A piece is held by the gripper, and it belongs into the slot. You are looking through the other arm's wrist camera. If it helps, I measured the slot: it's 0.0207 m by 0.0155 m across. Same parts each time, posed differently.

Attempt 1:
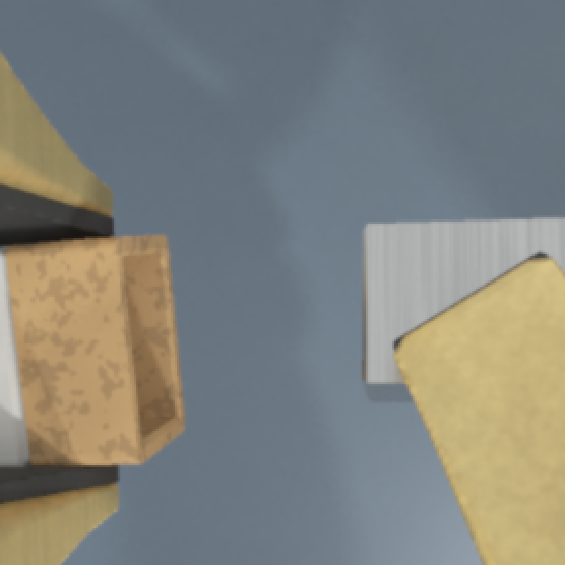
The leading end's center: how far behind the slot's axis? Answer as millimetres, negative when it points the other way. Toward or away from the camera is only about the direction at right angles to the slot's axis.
+1
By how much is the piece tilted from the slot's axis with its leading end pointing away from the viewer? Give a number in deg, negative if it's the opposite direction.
-2
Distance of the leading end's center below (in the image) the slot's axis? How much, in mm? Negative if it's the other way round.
-1
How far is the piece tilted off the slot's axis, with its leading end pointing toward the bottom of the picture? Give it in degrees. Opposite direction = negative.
-3
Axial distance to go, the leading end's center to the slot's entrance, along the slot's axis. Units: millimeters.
25 mm

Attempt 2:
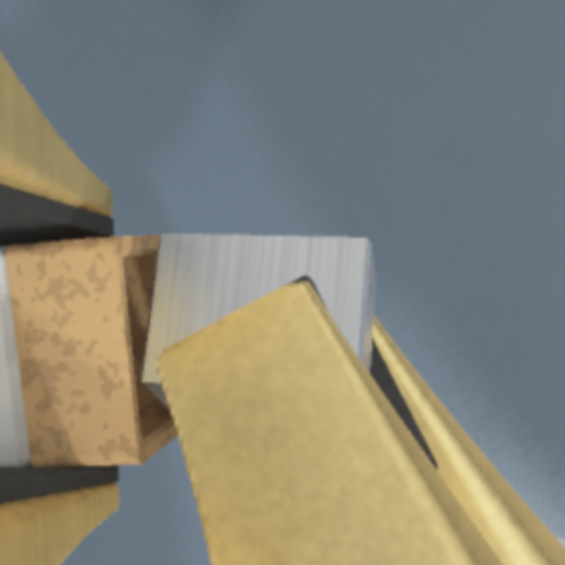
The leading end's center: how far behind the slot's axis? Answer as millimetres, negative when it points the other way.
0
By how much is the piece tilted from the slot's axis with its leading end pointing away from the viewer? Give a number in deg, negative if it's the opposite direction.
0
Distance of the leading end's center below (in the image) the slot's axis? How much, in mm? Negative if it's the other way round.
-2
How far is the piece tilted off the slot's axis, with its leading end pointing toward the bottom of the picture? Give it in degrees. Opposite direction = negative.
-6
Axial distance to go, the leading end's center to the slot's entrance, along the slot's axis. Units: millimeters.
1 mm

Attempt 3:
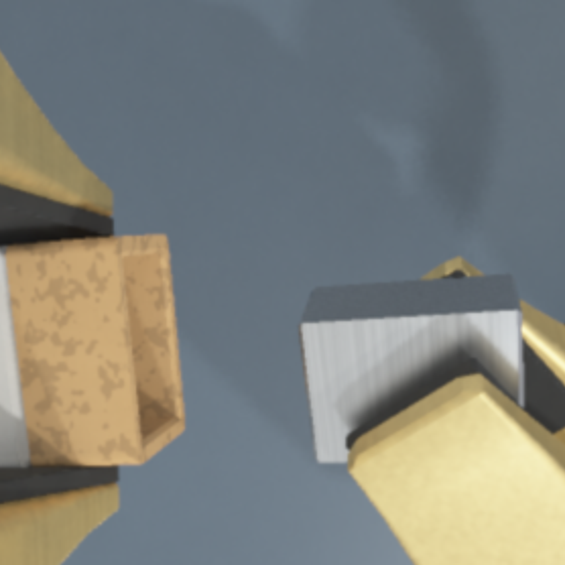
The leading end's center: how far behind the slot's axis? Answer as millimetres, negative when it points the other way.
+6
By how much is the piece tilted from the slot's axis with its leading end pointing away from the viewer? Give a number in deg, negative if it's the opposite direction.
+1
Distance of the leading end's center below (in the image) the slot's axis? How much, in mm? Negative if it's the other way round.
+5
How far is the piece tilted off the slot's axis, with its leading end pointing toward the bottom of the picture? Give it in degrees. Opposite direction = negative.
0
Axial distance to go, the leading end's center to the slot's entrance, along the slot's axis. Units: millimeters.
18 mm

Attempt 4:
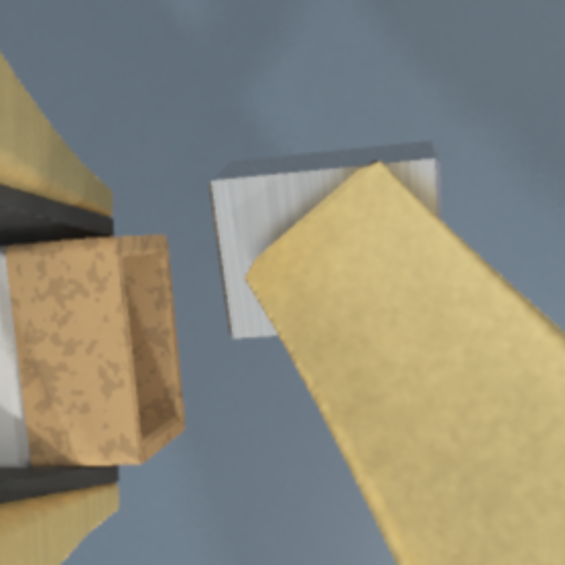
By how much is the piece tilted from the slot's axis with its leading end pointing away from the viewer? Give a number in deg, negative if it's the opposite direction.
-1
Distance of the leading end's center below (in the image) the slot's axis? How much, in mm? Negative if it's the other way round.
-10
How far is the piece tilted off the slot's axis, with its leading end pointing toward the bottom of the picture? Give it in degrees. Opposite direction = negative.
0
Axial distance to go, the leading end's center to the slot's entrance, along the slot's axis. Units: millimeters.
10 mm

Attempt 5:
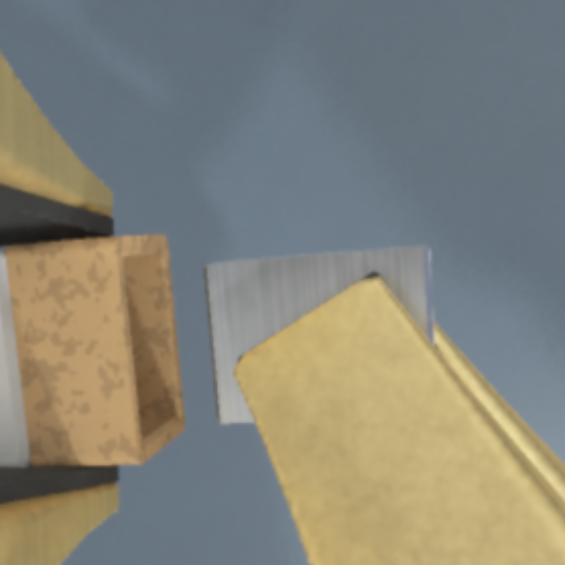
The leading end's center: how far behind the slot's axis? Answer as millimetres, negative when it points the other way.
0
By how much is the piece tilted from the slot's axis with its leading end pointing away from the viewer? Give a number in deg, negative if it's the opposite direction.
0
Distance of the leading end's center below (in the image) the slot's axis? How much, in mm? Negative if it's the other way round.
0
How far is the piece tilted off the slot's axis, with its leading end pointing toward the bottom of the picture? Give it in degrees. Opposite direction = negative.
0
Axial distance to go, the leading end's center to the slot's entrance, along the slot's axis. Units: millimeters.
8 mm

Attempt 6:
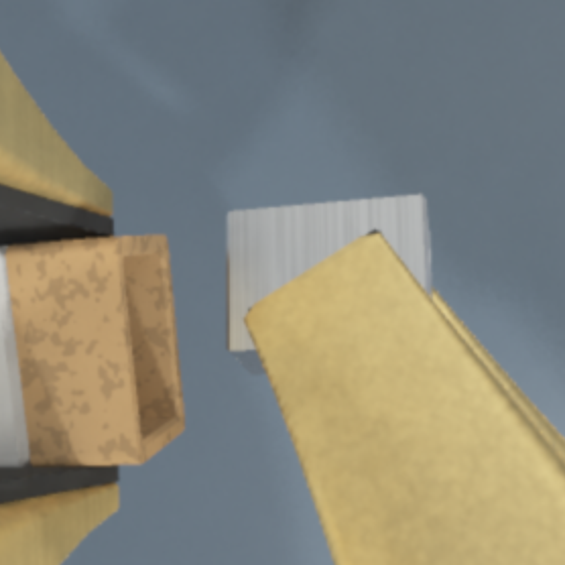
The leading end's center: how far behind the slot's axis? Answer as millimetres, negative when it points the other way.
+11
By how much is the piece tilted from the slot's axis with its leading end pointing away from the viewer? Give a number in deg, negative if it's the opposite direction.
0
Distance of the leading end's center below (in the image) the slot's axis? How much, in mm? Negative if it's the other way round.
-5
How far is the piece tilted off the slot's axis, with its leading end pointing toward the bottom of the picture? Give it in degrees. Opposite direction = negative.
0
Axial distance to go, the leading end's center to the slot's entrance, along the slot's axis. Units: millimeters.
8 mm

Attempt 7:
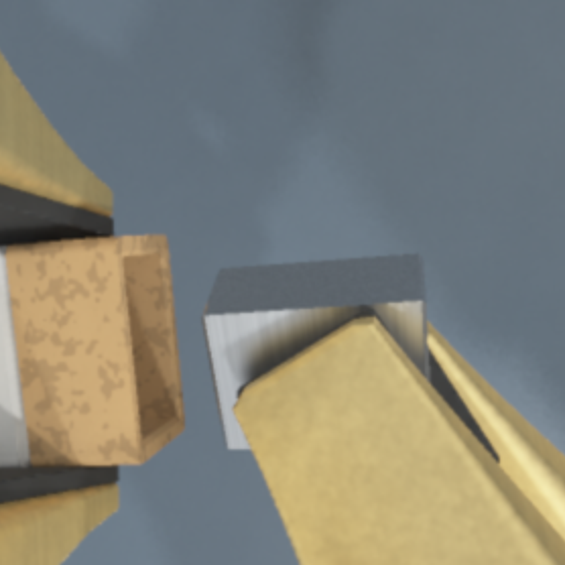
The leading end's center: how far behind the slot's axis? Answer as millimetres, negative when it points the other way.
+2
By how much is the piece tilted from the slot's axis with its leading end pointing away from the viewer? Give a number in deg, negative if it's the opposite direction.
-2
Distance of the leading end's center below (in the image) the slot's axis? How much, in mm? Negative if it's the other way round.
+2
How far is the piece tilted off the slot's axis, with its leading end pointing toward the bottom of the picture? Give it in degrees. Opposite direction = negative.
0
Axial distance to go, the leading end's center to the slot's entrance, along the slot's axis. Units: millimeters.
7 mm

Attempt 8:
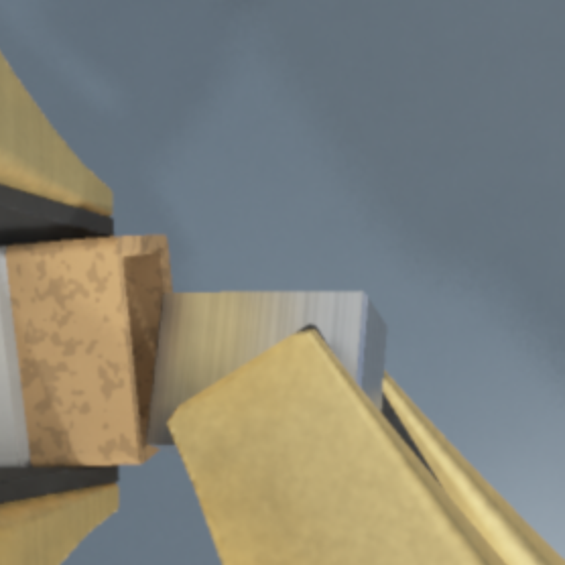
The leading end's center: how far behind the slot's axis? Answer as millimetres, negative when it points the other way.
+2
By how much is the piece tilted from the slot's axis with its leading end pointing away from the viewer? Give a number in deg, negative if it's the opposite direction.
+7
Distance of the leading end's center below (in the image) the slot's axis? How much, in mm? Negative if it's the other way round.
+4
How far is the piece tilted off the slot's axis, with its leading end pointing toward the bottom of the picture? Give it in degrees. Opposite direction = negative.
-4
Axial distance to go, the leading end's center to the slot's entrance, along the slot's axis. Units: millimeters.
2 mm
